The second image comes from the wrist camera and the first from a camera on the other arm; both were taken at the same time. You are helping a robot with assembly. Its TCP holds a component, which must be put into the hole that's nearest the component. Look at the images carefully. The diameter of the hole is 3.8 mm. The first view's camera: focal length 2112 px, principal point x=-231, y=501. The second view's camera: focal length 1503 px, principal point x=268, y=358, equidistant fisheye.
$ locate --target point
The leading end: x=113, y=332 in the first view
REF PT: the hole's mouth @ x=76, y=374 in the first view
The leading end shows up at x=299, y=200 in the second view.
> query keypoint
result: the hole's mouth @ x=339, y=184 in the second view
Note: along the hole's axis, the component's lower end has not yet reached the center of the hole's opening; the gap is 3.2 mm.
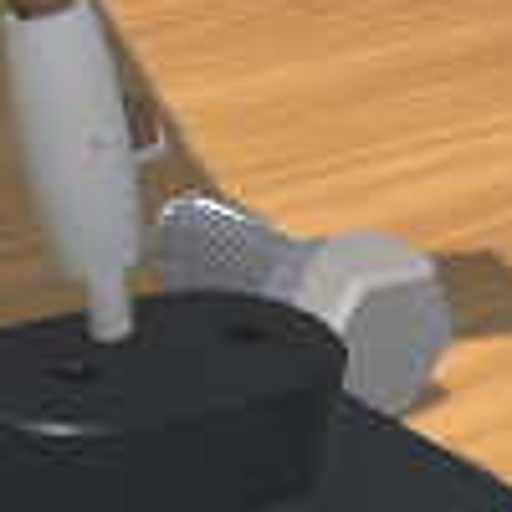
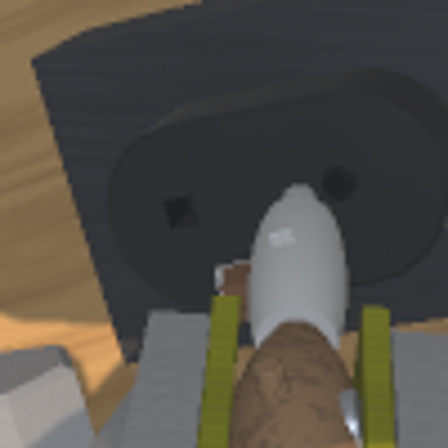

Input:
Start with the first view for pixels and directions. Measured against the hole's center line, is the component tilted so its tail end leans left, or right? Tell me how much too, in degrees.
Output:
16.6° left
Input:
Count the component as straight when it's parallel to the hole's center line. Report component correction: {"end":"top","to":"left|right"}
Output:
{"end":"top","to":"right"}
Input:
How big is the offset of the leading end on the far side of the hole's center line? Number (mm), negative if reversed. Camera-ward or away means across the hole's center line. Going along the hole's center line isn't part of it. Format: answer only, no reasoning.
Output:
2
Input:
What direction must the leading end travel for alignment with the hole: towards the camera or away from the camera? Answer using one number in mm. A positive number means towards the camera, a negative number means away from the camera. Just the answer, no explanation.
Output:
2
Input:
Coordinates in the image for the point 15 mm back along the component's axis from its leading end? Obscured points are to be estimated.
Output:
x=77, y=164
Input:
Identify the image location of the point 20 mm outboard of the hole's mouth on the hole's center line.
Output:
x=98, y=147
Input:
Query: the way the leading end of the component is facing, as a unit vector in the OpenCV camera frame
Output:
[0.26, 0.87, 0.41]
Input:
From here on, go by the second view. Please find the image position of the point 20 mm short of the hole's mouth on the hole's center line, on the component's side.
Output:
x=285, y=249
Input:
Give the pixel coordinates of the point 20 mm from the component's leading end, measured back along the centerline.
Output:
x=297, y=296
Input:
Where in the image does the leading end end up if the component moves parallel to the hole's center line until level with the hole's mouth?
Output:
x=307, y=190
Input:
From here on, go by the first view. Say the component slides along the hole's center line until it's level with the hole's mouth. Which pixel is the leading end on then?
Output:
x=109, y=366
